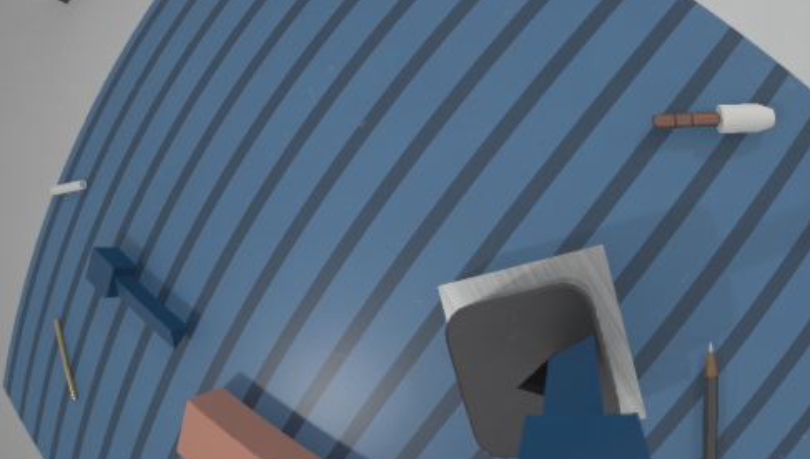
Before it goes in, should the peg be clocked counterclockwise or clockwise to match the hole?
counterclockwise
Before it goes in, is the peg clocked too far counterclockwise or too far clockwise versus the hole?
clockwise
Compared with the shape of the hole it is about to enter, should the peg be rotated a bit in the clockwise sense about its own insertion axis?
No
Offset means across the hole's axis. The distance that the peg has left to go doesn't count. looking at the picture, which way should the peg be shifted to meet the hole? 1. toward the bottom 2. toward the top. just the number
1
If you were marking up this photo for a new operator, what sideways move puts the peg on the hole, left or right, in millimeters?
Left, 10 mm
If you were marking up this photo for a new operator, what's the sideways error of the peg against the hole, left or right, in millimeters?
Right, 10 mm
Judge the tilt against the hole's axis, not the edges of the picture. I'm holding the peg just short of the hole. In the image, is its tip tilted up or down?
Up
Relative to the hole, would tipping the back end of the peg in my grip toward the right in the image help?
No
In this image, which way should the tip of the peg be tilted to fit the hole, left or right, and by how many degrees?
Right, 2 degrees
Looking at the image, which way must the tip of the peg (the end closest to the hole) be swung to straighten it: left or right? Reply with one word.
right
